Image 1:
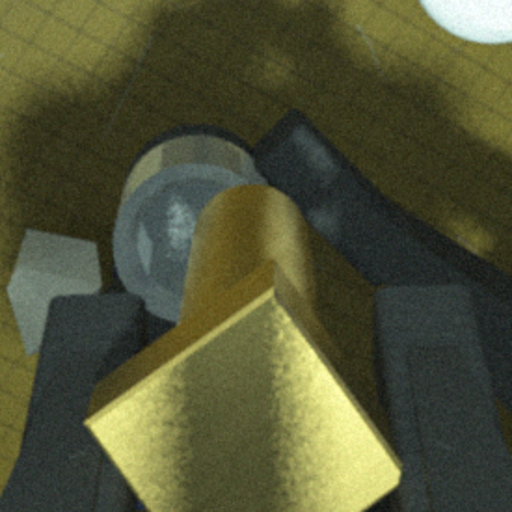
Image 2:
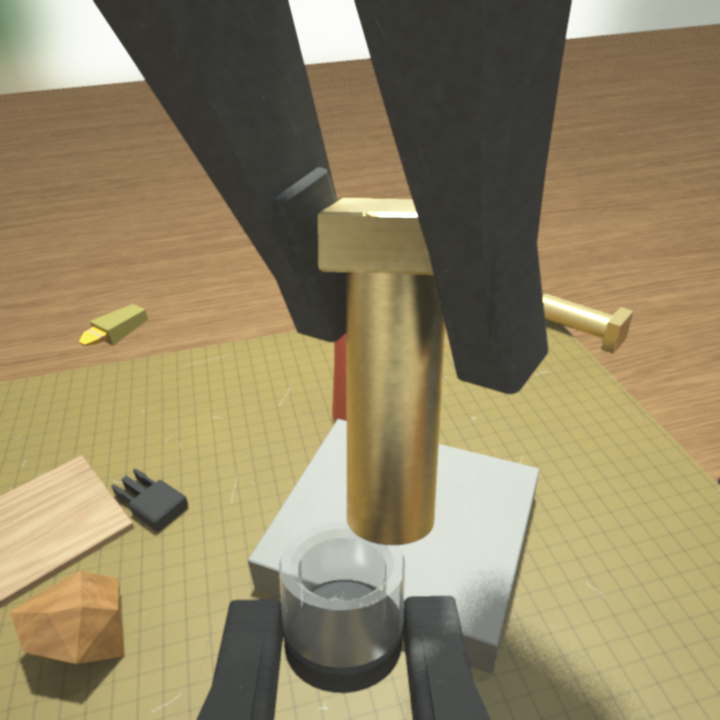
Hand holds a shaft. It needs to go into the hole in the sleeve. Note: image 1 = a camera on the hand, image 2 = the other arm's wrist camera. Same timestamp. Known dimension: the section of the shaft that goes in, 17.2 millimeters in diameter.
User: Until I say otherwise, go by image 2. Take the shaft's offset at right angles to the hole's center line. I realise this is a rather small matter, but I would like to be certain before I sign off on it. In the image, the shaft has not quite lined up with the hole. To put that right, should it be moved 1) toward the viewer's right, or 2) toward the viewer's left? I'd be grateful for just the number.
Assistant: 2
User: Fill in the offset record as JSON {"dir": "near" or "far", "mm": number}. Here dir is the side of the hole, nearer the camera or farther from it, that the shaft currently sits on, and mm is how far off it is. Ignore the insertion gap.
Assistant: {"dir": "near", "mm": 1.8}
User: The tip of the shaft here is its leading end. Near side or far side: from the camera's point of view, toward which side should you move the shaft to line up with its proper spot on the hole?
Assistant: Far side
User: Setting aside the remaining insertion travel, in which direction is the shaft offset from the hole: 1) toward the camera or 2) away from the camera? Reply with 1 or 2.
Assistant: 1
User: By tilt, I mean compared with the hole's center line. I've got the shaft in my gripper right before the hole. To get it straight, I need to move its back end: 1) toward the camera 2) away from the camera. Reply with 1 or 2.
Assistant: 1
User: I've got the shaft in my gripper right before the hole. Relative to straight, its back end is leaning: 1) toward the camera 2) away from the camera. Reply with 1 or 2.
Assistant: 2
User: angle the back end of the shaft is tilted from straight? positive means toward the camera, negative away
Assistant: -4°
